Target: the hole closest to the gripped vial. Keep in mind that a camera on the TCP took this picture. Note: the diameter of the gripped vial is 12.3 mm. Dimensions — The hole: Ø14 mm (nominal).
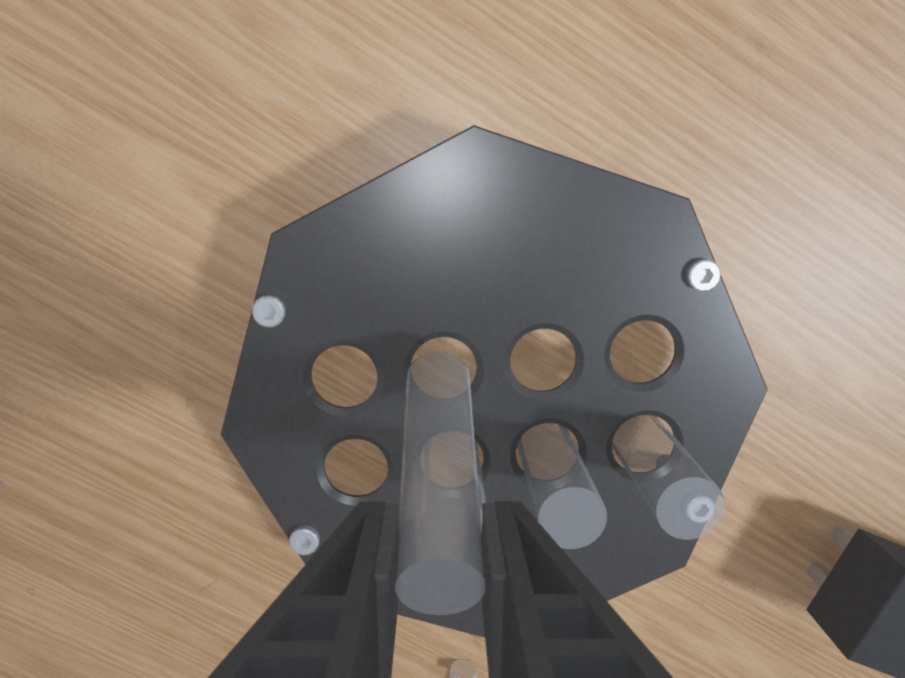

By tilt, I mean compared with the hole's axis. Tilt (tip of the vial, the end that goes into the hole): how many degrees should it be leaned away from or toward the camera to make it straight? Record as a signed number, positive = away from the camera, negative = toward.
19°
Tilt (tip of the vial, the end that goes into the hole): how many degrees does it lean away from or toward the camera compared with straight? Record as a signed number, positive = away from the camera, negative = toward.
-19°
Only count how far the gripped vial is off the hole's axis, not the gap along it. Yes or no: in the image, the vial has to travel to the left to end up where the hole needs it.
No
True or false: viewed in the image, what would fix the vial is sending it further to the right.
True
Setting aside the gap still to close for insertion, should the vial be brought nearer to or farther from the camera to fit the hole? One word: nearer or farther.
farther
